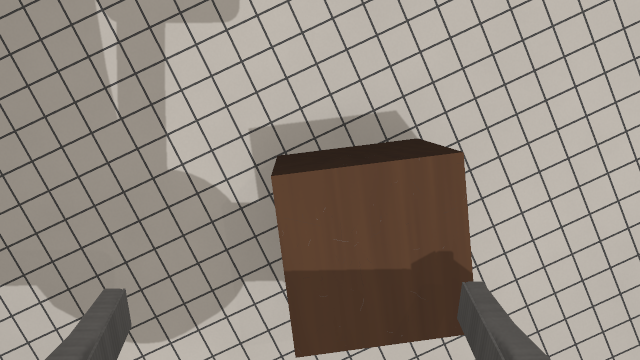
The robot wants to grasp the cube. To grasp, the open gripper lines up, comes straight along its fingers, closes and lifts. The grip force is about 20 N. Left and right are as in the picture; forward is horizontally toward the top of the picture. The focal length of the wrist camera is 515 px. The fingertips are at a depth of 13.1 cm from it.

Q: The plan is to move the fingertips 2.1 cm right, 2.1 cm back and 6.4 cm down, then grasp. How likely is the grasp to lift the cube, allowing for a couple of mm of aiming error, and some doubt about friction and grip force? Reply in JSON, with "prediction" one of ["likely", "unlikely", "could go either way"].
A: {"prediction": "could go either way"}

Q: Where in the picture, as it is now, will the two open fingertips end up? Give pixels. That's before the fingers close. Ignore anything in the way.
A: (241, 292) and (459, 288)
